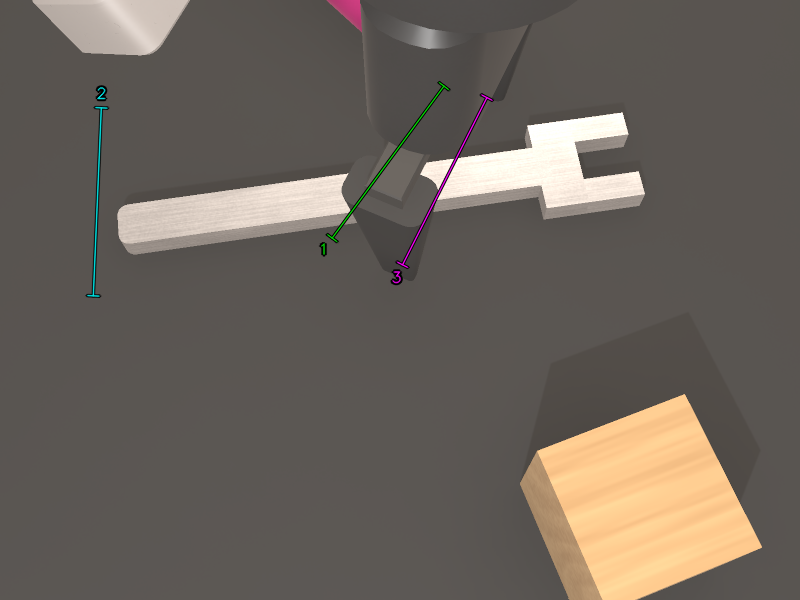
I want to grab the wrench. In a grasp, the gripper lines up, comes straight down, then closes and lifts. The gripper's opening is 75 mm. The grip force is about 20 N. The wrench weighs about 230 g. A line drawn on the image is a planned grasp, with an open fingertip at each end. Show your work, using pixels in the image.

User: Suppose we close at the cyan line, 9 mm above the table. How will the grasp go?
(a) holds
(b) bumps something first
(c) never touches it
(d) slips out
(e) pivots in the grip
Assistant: Open fingertips: (101, 107) and (93, 295)
Way in: clear.
Between the pads: nothing. They close 2 mm to the side of it.
Answer: c
